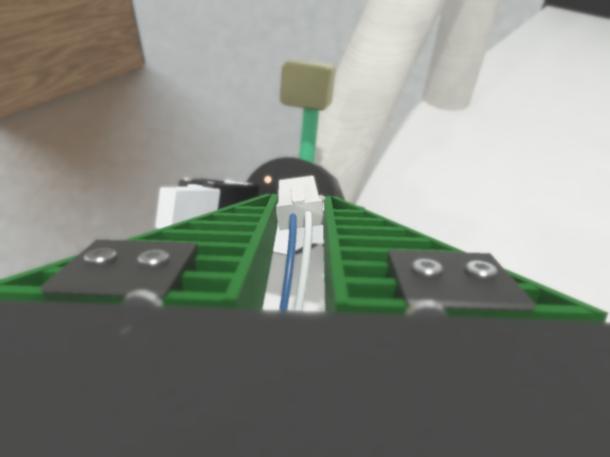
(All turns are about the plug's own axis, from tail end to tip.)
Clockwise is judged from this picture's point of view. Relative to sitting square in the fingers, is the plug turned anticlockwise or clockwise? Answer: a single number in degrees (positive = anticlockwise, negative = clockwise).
9
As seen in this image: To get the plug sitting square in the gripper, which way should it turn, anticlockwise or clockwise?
Clockwise
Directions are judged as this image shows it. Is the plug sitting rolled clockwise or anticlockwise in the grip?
Anticlockwise
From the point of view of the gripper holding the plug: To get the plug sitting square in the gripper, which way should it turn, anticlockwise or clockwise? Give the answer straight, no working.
Clockwise
